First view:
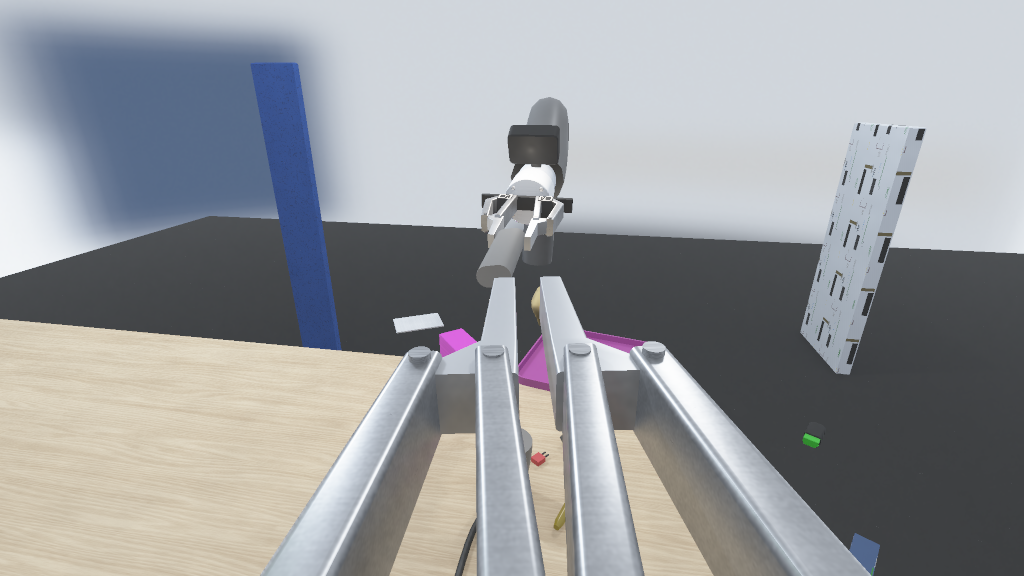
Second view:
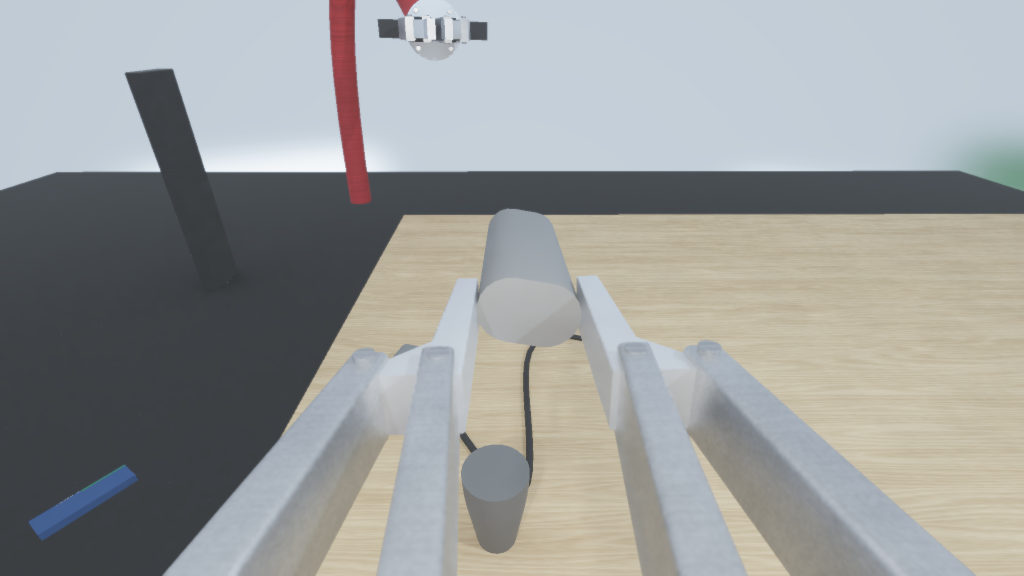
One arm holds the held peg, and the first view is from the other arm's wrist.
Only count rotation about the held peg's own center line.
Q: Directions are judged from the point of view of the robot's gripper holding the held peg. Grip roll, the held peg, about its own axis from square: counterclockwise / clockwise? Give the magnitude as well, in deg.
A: clockwise, 11°
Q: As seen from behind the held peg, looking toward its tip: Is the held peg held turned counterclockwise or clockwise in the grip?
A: clockwise
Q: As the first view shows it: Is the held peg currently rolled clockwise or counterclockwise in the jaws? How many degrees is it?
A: counterclockwise, 11°
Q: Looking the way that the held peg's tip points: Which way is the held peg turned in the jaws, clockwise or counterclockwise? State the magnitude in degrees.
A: clockwise, 11°
